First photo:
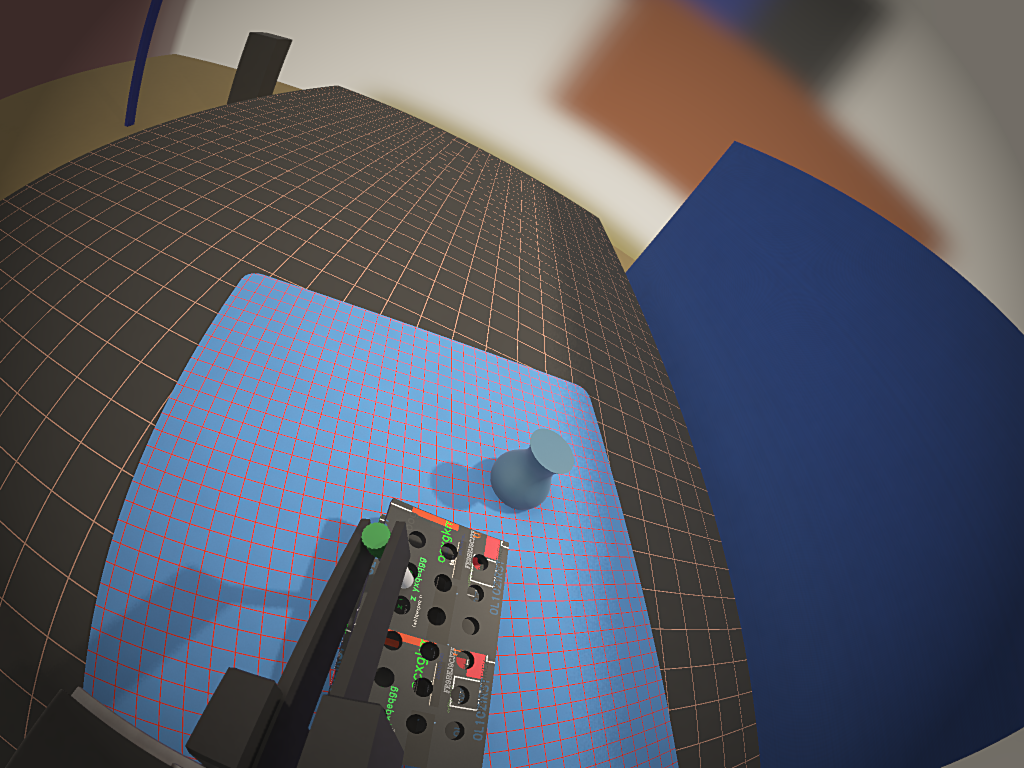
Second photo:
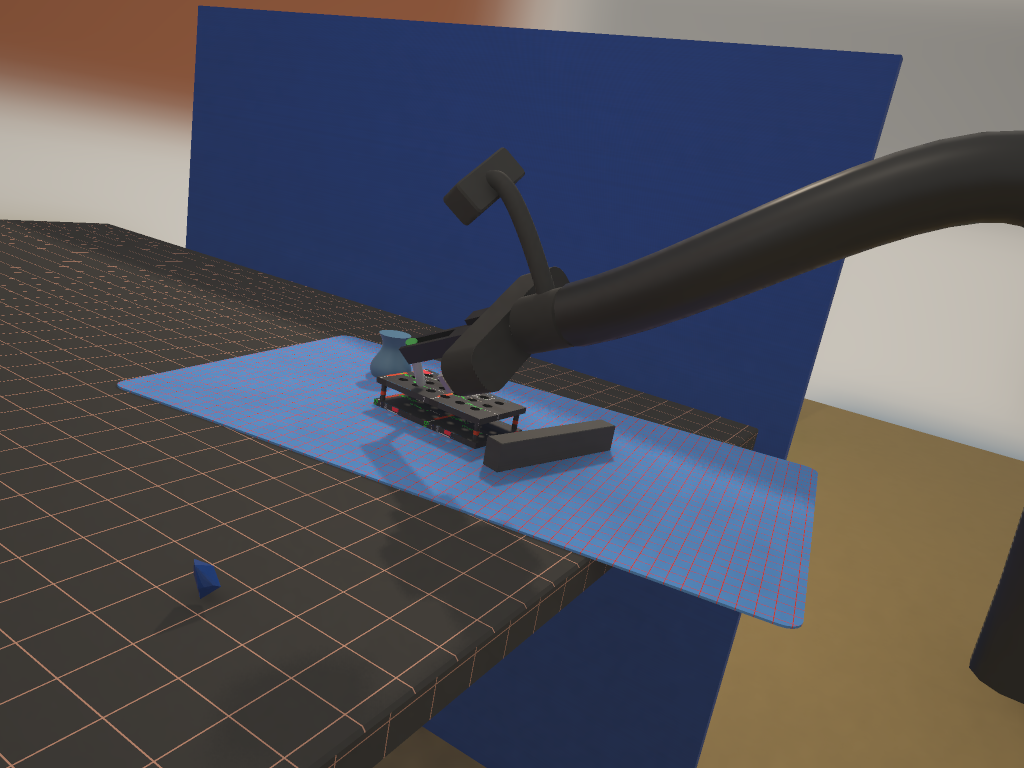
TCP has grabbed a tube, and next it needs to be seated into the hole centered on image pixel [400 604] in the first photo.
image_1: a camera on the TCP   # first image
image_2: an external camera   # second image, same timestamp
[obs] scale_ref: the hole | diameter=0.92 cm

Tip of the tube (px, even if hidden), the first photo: [404, 580]
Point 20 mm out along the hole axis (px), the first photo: [414, 596]
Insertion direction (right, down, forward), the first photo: [-0.51, 0.63, 0.59]
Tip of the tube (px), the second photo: [421, 383]
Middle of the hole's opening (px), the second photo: [430, 390]
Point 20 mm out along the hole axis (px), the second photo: [434, 369]
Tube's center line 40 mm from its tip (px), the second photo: [413, 349]
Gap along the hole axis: 3.5 mm
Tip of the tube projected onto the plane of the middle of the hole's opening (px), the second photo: [420, 387]
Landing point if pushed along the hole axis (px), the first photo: [402, 582]
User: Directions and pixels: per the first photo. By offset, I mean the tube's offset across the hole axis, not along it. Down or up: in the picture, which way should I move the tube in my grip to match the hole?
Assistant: down
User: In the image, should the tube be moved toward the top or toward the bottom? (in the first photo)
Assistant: Bottom
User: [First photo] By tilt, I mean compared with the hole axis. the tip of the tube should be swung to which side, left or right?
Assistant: left
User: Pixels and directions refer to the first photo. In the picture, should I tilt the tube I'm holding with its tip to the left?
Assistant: Yes
